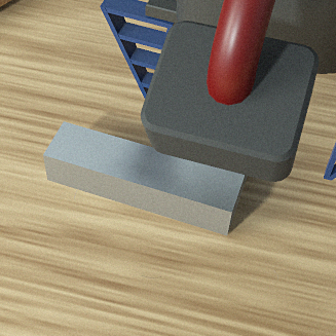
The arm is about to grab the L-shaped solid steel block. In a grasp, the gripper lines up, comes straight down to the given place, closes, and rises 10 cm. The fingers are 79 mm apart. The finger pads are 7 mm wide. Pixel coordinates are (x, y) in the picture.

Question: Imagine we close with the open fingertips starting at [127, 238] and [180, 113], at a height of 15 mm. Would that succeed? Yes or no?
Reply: Yes
